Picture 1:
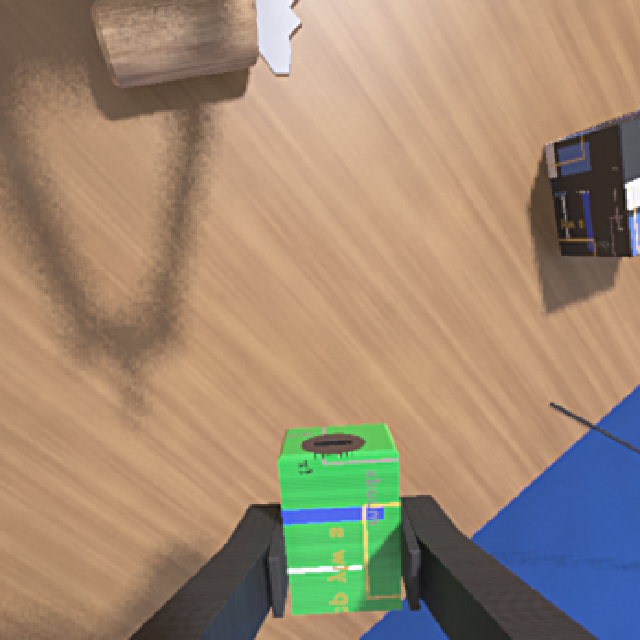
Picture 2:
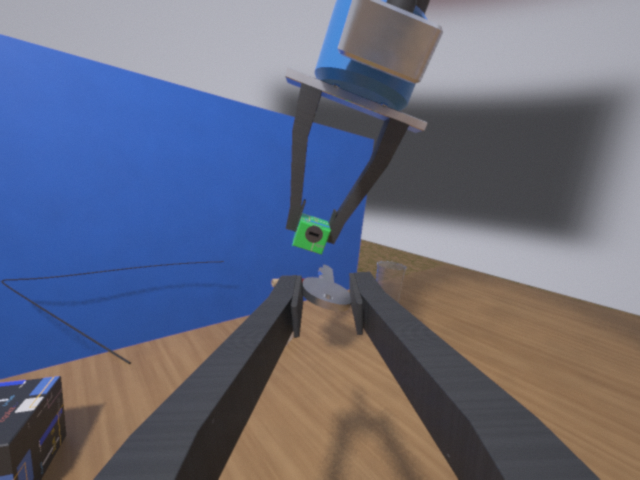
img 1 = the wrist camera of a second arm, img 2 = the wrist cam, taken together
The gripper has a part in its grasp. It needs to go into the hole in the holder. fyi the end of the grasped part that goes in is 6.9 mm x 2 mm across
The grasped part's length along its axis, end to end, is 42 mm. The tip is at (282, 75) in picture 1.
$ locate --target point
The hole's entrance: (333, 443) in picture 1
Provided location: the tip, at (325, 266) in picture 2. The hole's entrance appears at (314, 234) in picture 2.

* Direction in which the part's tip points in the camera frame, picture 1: [0.02, 0.95, 0.31]
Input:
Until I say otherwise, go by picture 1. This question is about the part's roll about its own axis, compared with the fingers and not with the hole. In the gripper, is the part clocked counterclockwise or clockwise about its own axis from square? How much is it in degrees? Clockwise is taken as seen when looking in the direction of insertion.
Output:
Clockwise, 21 degrees
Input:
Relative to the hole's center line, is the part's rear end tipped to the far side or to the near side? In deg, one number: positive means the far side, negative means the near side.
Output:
0
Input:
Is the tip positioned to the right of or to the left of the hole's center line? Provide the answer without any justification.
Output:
Left
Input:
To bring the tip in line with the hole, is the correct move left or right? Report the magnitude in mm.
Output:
Right, 4.7 mm
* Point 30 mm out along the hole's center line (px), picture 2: (314, 245)
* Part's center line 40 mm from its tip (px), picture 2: (326, 303)
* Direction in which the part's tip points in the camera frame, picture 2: [0.00, -0.24, 0.97]
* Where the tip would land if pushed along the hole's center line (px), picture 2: (320, 236)
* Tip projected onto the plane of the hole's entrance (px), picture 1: (309, 444)
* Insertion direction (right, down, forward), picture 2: [-0.04, -0.26, 0.97]
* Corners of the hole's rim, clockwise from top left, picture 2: (309, 231), (319, 234), (318, 237), (308, 234)
